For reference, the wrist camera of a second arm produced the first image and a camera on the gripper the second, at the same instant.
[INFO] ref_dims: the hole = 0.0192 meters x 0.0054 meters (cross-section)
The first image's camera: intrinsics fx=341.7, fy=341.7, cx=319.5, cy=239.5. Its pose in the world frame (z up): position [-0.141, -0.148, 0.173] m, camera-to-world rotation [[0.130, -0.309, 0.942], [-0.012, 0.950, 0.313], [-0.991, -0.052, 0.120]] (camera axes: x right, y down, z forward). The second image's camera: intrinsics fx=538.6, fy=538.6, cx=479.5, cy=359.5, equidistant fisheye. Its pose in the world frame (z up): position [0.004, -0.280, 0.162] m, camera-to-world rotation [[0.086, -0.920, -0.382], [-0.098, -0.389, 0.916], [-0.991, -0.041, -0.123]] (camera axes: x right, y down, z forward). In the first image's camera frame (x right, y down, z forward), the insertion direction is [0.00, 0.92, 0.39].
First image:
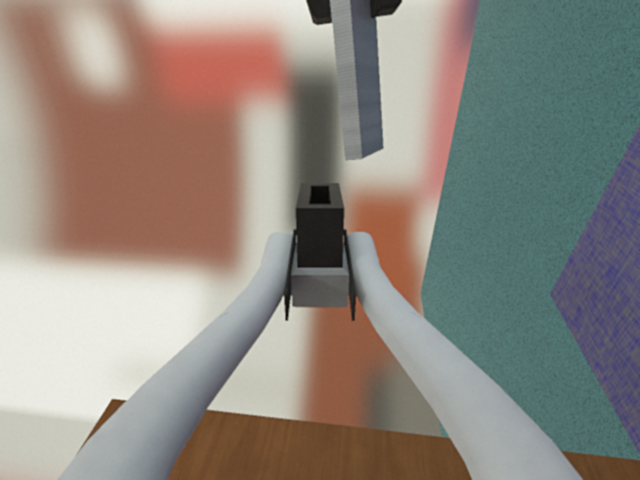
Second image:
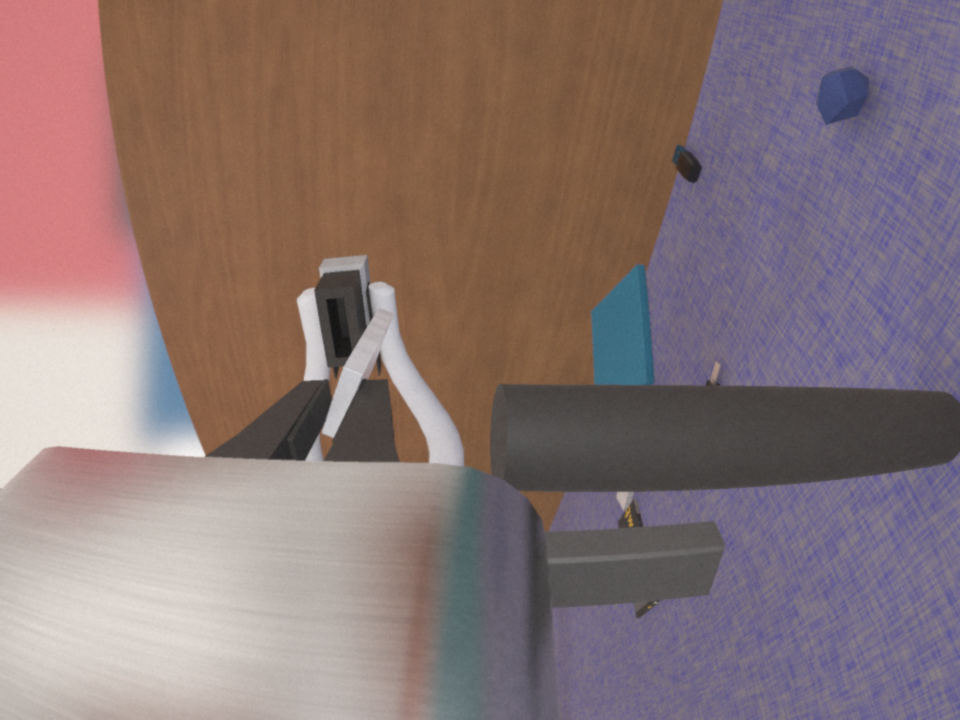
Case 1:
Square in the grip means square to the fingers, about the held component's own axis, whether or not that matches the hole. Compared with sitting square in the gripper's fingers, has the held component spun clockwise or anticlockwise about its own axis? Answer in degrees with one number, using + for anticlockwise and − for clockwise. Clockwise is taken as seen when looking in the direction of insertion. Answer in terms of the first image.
-26
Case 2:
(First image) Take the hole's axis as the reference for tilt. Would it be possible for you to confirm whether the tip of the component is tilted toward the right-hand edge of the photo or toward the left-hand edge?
It is tilted toward the right-hand edge.
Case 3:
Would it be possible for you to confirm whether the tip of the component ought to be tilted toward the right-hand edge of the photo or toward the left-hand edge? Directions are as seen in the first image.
It ought to be tilted toward the left-hand edge.
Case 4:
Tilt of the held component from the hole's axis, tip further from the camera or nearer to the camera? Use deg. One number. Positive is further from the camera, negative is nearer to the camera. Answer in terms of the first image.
-2
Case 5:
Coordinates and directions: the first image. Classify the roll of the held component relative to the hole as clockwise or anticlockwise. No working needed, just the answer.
clockwise
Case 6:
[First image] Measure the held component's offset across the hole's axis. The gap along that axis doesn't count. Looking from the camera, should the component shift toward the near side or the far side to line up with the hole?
Near side
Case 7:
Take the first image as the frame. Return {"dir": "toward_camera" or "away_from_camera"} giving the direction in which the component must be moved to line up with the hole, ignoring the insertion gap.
{"dir": "toward_camera"}
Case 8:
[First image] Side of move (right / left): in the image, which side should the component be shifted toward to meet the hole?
Left
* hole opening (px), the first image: [319, 194]
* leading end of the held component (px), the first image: [365, 154]
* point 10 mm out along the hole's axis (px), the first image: [319, 156]
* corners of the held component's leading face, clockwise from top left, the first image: [345, 160], [369, 150], [383, 149], [362, 159]
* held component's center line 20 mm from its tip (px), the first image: [359, 69]
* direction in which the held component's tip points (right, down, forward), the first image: [0.12, 0.93, 0.34]
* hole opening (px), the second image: [339, 328]
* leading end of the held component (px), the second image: [376, 338]
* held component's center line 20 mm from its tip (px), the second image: [359, 370]
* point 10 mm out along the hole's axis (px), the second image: [334, 343]
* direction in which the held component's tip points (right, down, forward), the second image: [0.03, -0.42, 0.91]
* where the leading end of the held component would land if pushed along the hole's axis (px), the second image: [379, 323]
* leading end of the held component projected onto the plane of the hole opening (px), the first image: [363, 193]
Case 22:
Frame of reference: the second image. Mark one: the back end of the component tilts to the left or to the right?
left
